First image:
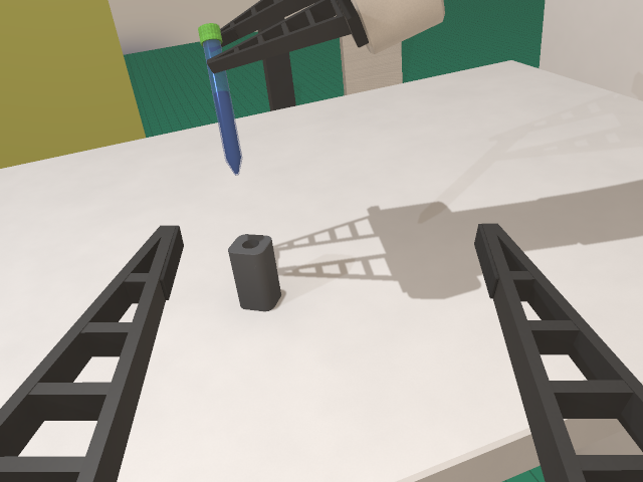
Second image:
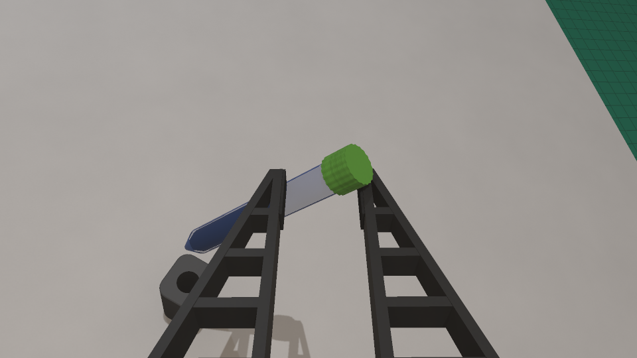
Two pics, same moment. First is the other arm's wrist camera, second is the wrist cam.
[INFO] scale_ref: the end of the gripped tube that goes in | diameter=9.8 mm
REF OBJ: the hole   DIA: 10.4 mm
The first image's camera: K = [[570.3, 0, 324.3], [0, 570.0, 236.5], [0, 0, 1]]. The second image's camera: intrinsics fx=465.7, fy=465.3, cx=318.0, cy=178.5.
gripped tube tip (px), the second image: (187, 247)
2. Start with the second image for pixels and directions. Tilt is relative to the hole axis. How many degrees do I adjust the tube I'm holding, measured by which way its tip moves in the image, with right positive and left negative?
33°
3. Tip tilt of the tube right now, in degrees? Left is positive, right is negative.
+33°
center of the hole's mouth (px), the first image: (250, 244)
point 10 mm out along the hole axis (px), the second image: (188, 275)
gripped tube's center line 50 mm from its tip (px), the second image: (274, 205)
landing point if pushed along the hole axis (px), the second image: (188, 281)
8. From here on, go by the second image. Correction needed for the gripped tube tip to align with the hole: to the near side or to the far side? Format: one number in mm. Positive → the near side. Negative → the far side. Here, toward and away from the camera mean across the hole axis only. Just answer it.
0.1
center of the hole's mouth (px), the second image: (188, 282)
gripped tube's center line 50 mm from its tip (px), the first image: (220, 88)
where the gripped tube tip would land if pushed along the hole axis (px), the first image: (250, 244)
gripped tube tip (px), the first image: (236, 174)
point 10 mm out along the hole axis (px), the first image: (247, 229)
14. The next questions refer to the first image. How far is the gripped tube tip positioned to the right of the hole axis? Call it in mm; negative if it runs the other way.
-0.1
